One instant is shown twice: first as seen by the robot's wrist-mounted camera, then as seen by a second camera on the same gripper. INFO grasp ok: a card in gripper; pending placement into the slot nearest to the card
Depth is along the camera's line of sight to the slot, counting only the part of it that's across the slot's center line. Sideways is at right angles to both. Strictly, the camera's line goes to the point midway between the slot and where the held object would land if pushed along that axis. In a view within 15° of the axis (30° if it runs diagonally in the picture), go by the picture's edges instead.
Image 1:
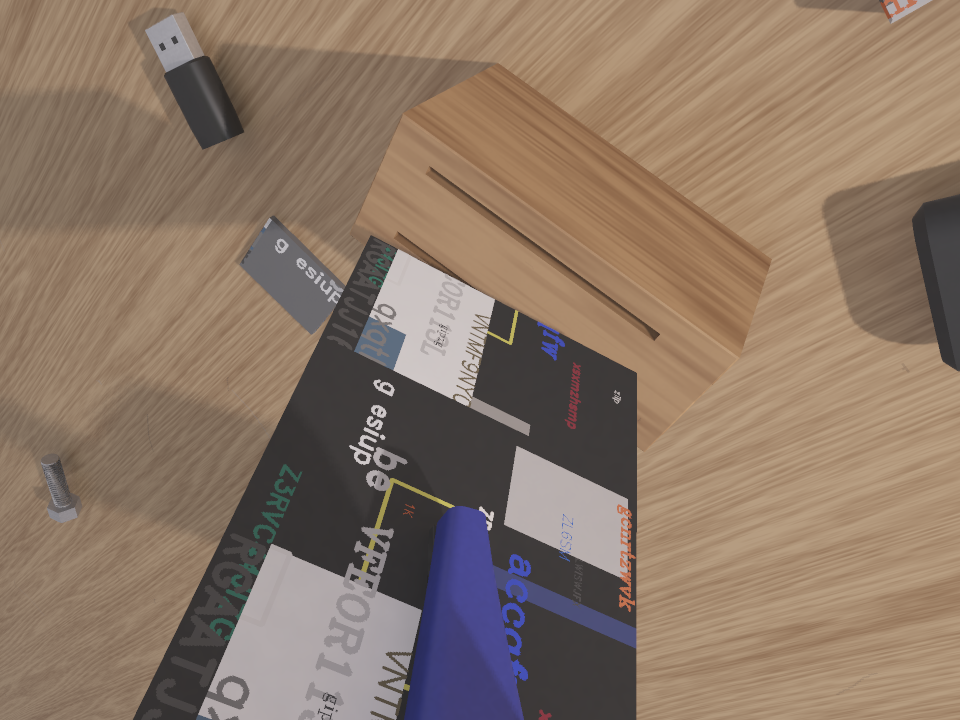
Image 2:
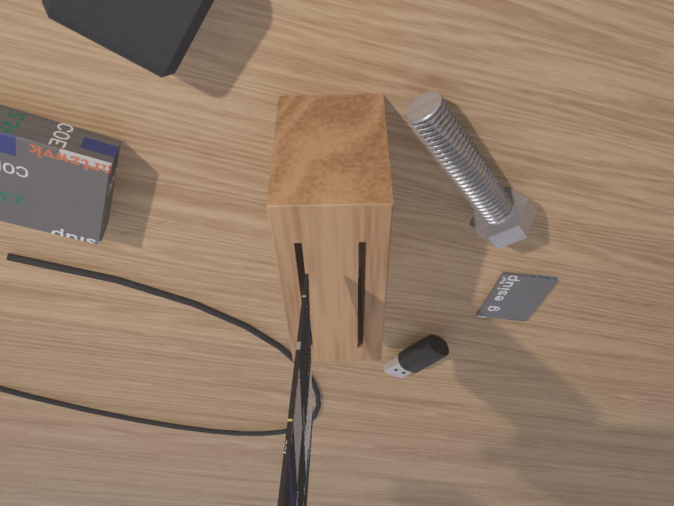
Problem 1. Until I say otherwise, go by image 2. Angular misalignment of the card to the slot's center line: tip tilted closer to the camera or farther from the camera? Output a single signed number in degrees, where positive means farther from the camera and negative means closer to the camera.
17

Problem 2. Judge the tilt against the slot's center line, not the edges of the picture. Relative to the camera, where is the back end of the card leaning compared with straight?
Toward the camera

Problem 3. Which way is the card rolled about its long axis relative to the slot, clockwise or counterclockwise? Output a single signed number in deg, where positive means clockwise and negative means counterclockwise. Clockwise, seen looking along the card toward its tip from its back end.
1

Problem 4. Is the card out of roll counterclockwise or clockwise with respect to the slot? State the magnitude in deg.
Clockwise, 1°

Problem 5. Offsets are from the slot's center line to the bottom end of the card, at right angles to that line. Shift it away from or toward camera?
Away

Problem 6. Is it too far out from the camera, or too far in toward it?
Too far in toward the camera, 2.0 mm.

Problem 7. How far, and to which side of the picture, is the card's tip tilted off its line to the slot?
2° to the right

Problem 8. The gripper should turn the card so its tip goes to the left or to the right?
So the tip goes to the left.
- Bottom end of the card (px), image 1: (507,307)
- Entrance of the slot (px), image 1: (541,253)
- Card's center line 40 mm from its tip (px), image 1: (472,476)
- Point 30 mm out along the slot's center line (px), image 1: (476,324)
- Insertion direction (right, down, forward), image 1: [0.41, -0.49, 0.76]
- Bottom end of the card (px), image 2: (309,352)
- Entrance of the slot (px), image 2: (304,302)
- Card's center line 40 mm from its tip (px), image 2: (298,478)
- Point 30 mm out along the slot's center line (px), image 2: (300,394)
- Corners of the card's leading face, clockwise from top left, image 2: (305,277), (308,277), (312,414), (309,414)
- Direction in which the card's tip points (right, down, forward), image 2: [0.02, -0.54, 0.84]
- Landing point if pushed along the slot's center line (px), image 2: (311,298)
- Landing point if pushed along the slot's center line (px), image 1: (543,266)
